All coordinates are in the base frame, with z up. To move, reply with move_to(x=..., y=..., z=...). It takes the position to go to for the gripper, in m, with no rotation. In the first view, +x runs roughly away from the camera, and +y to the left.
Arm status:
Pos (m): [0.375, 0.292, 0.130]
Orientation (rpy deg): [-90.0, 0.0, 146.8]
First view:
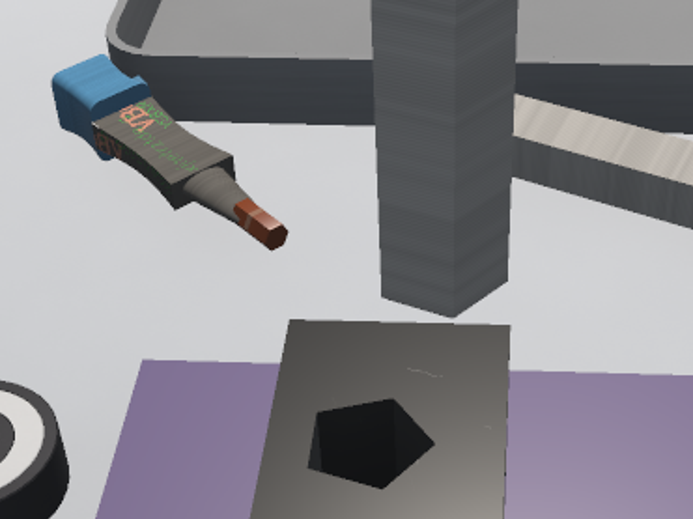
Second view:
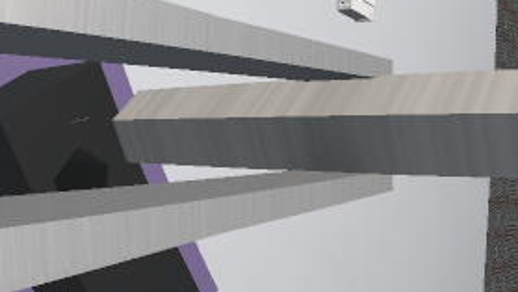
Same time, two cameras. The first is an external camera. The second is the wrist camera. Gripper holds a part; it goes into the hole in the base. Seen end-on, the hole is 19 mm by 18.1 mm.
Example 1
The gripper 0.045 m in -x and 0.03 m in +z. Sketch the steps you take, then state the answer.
Now at [0.375, 0.292, 0.130]
Move by [-0.045, 0.000, 0.030]
x: 0.375 - 0.045 = 0.330
y: 0.292 + 0.000 = 0.292
z: 0.130 + 0.030 = 0.160
Answer: move_to(x=0.330, y=0.292, z=0.160)
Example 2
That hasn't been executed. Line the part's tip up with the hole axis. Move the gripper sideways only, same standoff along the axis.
move_to(x=0.365, y=0.303, z=0.130)
